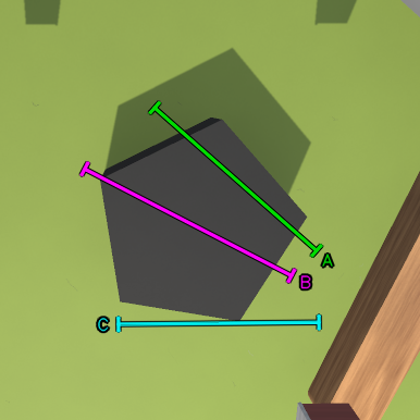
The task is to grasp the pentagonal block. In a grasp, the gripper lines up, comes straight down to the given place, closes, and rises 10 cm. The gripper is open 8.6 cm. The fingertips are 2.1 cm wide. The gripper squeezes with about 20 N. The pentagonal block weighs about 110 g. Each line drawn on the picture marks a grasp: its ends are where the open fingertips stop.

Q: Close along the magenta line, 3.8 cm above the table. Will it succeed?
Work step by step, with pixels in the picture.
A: Open fingertips: (84, 168) and (291, 275)
Way in: clear.
Between the pads: nothing. They close 0.8 cm short of it.
Answer: No
